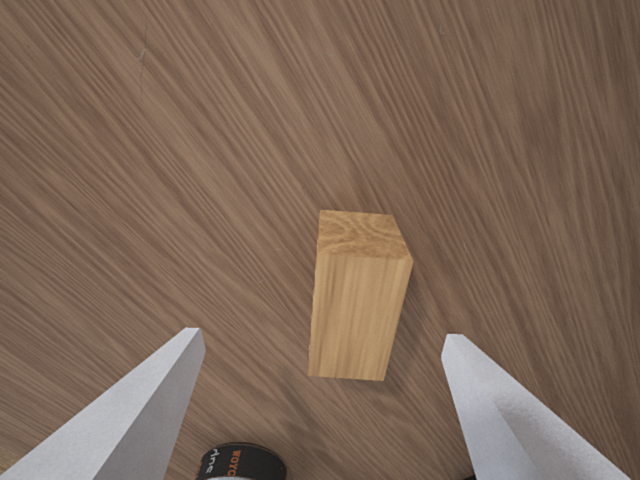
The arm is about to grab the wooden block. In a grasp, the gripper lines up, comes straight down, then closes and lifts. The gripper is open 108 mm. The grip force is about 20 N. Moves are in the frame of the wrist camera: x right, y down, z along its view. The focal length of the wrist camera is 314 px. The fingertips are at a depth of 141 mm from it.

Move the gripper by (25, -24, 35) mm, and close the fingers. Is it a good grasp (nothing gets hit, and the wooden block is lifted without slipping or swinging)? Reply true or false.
true

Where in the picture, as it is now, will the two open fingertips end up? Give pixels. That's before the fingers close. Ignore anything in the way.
(270, 277) and (463, 281)
